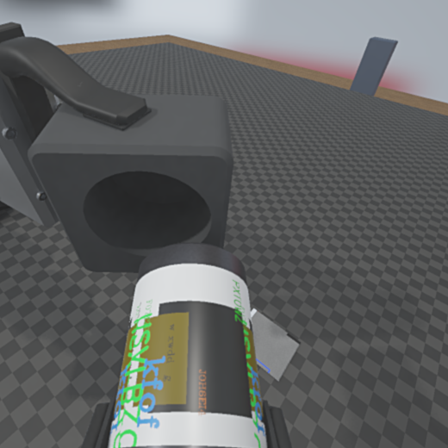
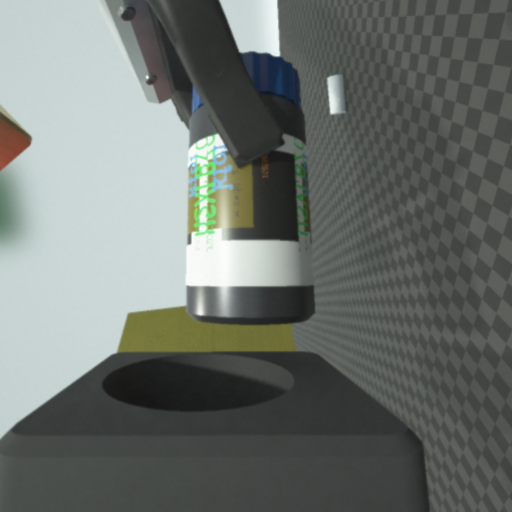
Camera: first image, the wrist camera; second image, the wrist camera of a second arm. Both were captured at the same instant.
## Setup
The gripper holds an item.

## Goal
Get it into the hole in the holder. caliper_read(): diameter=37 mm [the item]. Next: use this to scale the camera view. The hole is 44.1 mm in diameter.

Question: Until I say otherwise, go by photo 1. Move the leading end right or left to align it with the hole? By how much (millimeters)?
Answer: 17 mm left
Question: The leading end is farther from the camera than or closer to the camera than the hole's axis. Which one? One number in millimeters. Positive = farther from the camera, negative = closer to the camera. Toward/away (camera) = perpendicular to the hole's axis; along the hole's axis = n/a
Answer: 11
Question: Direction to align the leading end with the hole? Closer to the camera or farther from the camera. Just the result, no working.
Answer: closer
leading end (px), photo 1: [192, 270]
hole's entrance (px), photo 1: [148, 220]
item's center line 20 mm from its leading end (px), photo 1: [190, 327]
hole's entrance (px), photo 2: [199, 375]
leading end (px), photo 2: [249, 317]
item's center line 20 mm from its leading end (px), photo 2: [248, 248]
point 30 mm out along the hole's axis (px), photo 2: [200, 248]
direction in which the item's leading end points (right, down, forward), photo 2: [0.00, 0.98, -0.20]
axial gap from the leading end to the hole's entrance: 11 mm
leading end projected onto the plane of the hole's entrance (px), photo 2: [250, 359]
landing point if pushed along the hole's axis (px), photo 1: [193, 244]
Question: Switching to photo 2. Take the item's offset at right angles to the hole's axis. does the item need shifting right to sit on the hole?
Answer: no
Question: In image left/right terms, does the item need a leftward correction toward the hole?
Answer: Yes
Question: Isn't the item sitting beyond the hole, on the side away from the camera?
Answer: Yes
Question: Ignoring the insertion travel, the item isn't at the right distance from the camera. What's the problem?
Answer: It's too far from the camera.
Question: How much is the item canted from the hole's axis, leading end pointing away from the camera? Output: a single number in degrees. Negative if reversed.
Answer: -1
